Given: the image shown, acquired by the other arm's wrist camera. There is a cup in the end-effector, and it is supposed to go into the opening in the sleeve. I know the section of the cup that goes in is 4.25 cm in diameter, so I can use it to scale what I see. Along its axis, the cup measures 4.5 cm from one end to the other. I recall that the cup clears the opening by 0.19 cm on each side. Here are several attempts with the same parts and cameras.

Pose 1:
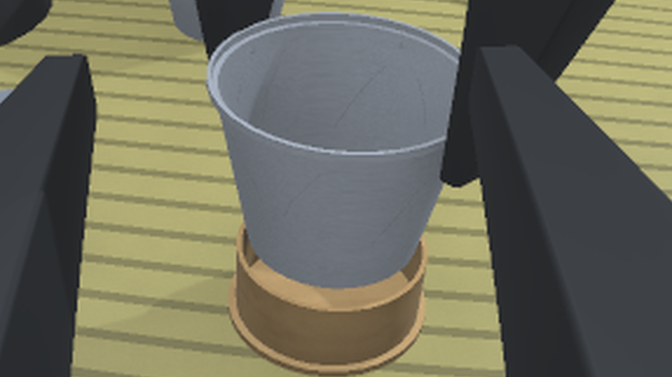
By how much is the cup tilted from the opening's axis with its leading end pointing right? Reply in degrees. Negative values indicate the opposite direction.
0

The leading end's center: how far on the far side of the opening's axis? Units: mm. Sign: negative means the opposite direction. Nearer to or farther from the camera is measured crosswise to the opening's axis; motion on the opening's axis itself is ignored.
-1.7

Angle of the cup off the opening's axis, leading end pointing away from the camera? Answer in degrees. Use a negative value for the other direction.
0

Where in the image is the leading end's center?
(332, 231)

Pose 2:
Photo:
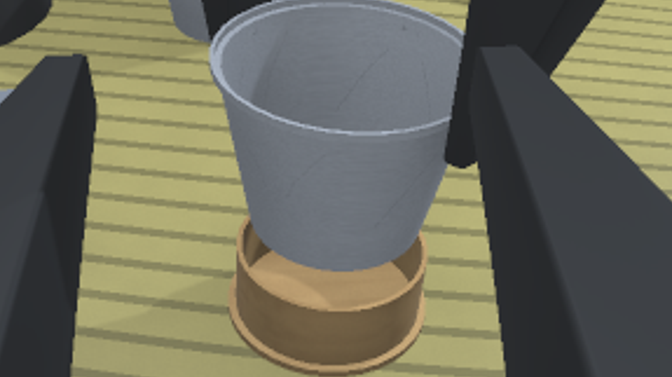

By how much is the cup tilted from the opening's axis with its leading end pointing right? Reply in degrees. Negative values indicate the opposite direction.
0

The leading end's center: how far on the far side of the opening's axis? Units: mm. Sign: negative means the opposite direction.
0.0

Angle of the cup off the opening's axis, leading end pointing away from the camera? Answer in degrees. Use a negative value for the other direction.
0

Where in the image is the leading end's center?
(335, 214)

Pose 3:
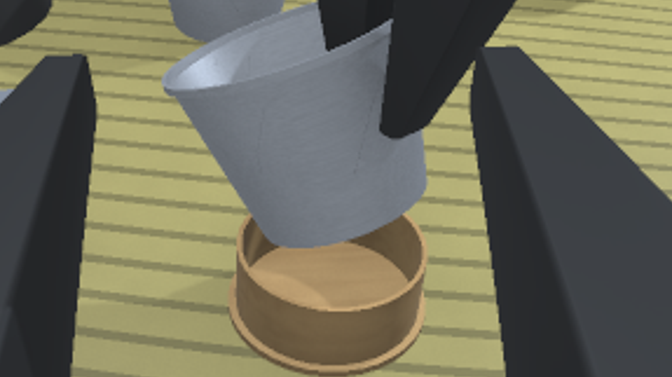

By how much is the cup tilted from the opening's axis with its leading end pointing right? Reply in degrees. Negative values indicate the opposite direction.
+23

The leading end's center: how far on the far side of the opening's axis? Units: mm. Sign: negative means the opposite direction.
+1.5

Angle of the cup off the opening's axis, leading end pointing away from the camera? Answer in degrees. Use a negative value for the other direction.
-14

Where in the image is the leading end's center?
(344, 204)

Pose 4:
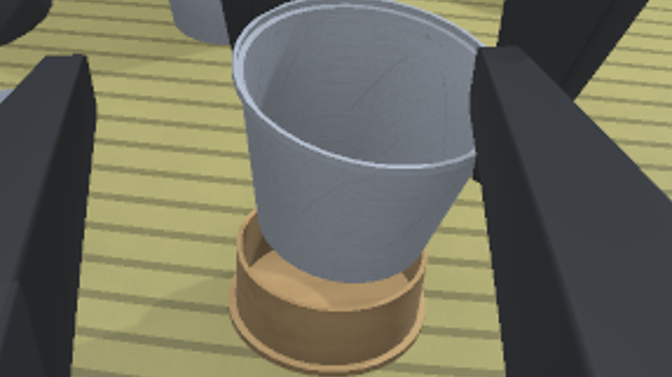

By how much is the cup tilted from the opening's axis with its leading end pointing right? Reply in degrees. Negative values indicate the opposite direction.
-5

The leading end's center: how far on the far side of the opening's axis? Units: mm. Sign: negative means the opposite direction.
-1.7

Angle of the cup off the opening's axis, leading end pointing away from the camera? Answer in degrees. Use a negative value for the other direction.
+5

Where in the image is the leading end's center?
(343, 218)

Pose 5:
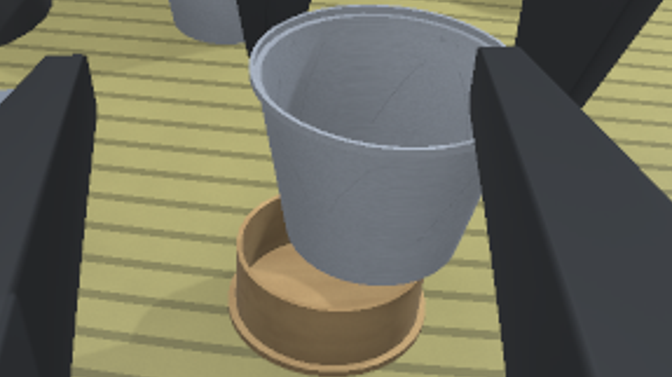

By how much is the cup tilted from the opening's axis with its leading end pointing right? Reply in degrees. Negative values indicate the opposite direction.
0

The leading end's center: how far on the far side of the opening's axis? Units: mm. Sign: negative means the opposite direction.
-3.3

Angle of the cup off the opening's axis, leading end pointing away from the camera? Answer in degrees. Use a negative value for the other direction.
0

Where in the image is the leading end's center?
(372, 227)

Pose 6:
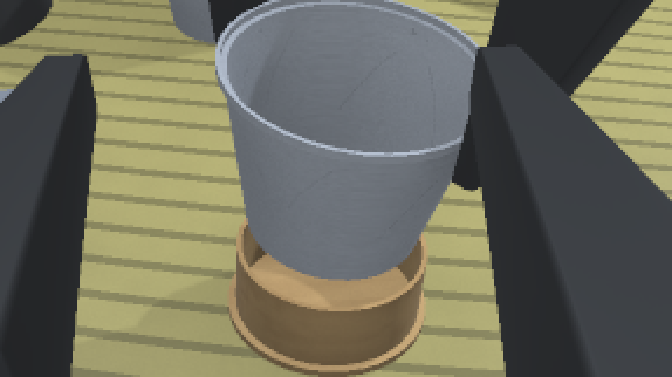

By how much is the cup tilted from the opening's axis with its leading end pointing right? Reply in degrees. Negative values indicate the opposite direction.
-4

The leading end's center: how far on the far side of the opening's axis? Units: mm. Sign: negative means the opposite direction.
-3.4

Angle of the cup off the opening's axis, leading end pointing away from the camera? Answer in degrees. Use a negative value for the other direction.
+3

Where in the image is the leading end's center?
(333, 217)
